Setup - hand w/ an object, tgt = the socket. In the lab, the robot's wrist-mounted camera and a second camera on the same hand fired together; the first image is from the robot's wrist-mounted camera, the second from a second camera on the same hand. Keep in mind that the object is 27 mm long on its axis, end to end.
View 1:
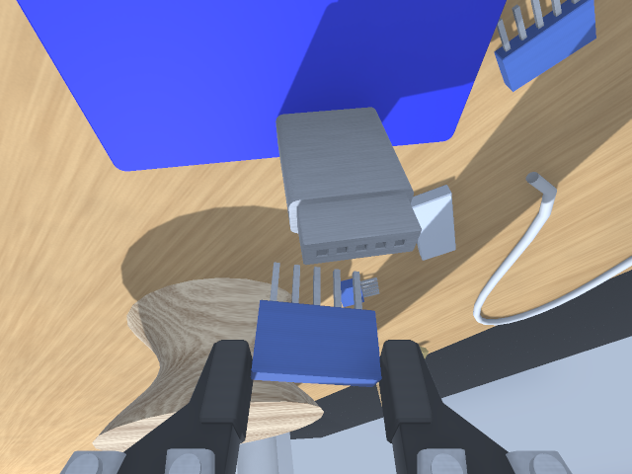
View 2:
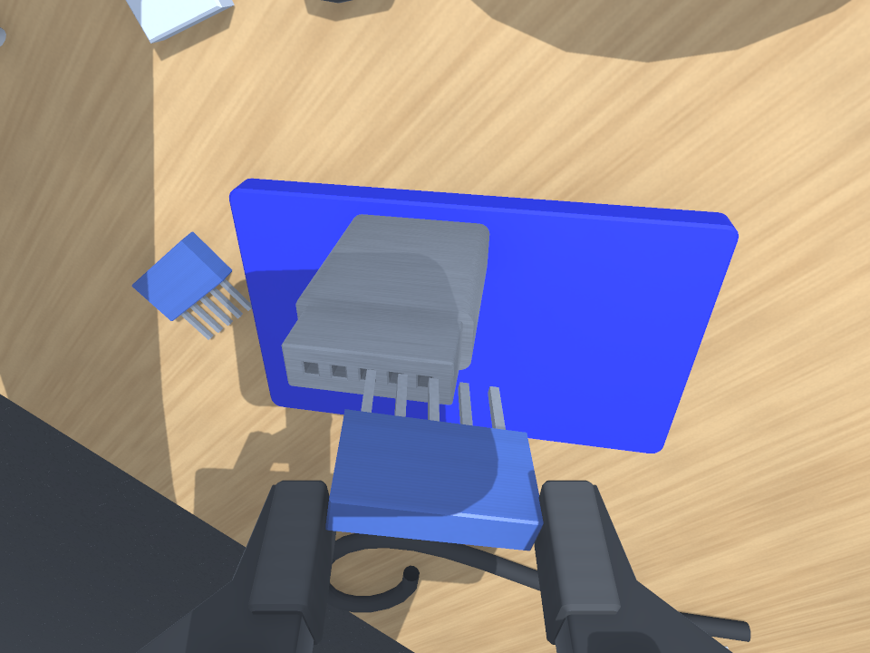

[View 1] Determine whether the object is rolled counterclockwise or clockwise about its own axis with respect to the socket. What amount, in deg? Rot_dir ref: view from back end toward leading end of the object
clockwise, 10 degrees
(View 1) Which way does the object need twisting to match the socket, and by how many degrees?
Counterclockwise, 10°
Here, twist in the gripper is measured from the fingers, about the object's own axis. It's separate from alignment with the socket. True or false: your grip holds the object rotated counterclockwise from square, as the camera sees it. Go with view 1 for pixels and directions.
False
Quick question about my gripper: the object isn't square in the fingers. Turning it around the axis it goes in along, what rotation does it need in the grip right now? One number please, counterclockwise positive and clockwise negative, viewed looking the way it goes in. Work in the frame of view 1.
11°
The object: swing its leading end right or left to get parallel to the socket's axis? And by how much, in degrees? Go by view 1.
left, 10 degrees
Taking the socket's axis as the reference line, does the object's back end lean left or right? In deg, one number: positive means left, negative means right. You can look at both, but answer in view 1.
10
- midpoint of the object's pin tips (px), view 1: (316, 268)
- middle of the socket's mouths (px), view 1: (361, 248)
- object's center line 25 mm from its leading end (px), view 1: (315, 370)
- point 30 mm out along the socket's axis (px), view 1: (397, 367)
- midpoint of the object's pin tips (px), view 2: (433, 381)
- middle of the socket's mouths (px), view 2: (366, 375)
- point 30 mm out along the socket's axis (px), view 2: (305, 527)
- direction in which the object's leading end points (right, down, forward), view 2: [-0.01, -0.57, 0.82]
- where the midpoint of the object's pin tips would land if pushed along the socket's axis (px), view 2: (435, 371)
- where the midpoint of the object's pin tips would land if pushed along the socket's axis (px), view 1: (315, 259)
